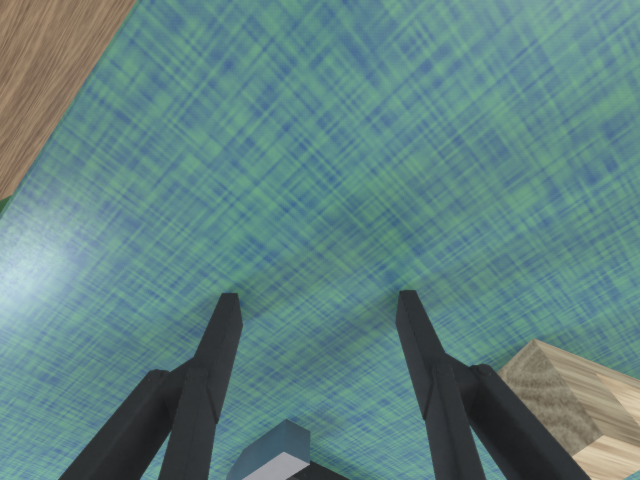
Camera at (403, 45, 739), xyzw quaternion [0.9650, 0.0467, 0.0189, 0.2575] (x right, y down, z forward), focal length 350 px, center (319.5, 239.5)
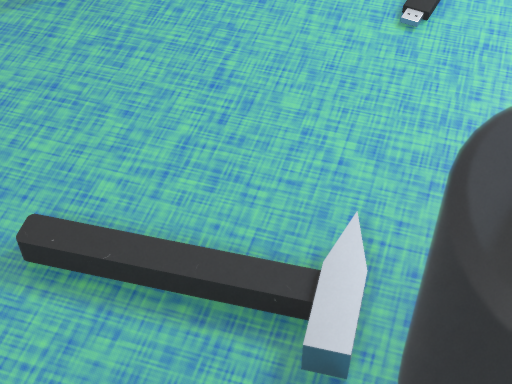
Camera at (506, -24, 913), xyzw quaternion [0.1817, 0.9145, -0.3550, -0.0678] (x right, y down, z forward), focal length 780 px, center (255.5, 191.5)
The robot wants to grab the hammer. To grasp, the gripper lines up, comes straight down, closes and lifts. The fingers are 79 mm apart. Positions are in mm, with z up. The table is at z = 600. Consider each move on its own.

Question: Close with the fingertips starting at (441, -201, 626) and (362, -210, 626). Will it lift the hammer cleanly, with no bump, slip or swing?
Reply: No.

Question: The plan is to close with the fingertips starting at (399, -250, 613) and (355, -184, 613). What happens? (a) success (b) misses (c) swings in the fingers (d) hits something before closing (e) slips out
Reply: a

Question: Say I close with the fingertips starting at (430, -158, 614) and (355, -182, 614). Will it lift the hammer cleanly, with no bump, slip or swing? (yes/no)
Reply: no
